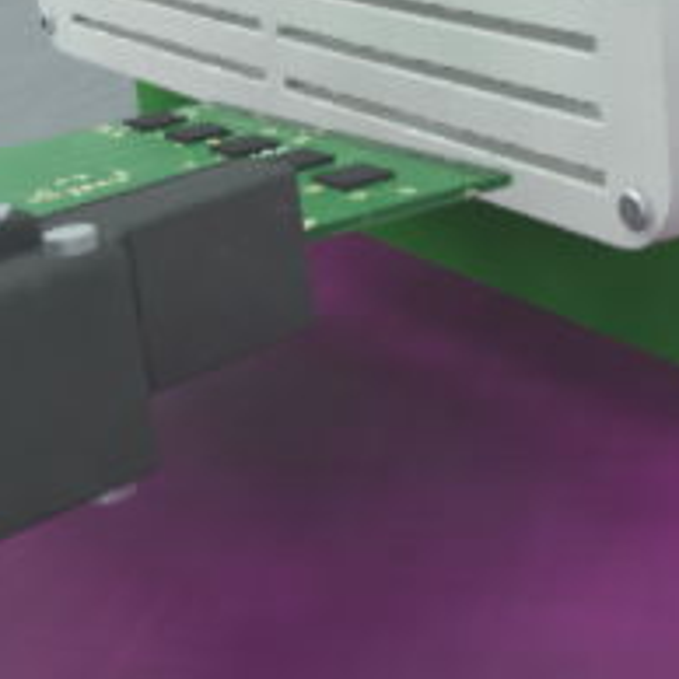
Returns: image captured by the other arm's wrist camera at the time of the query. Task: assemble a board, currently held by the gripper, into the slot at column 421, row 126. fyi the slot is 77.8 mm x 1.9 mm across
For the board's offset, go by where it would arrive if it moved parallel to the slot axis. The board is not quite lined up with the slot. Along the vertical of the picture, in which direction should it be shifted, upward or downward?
Downward
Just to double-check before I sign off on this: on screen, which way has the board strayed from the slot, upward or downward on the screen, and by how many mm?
Upward, 1 mm
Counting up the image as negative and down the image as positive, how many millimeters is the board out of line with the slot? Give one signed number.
-1 mm
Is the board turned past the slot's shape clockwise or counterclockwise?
counterclockwise
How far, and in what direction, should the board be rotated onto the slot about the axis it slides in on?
2.9 degrees clockwise
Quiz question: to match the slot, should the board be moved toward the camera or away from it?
Toward it
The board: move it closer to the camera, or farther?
Closer
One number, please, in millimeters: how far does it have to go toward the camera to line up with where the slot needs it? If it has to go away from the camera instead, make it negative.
+3 mm
